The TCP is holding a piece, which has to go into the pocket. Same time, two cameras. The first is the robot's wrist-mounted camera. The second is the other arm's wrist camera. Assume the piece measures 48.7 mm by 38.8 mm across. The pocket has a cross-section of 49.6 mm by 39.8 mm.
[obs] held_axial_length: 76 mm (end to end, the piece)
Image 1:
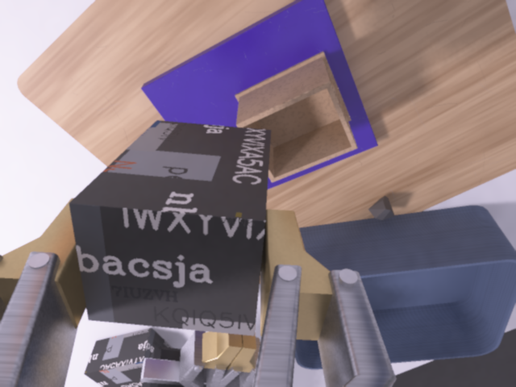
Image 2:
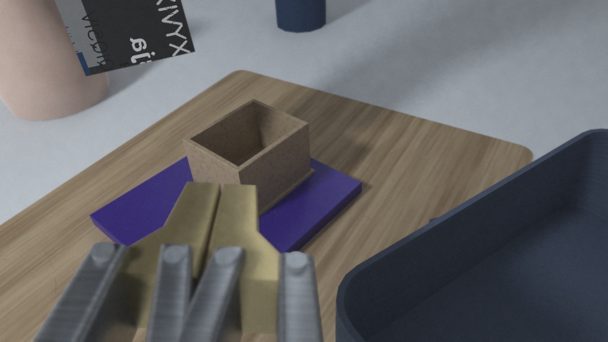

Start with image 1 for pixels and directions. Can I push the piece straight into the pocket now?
Not yet. Tilt the piece's tail end 2° right and 13° to the far side, pivoting on its tip. Turn it 31° counterclockwise, as seen from its tail end. Move the piece 42 mm right and 13 mm to the far side. Then push it straight in.

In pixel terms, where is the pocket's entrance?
[298, 137]

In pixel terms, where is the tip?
[213, 167]

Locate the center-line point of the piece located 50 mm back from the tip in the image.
[189, 225]

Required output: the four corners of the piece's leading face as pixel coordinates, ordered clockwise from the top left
[156, 120], [271, 129], [263, 210], [160, 200]

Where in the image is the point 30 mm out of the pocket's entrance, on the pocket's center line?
[302, 167]

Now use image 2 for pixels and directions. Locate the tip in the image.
[143, 55]

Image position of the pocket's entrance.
[246, 130]

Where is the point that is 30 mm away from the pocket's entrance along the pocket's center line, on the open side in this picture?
[239, 83]

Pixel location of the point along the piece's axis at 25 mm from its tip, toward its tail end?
[124, 1]

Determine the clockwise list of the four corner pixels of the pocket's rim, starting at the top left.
[189, 138], [253, 101], [301, 123], [238, 166]

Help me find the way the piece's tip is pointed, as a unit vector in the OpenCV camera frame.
[0.16, 0.86, 0.48]

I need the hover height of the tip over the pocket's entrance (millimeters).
49 mm

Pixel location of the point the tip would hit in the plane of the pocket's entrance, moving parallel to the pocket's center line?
[167, 137]

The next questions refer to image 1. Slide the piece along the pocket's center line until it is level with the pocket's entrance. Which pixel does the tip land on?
[222, 115]
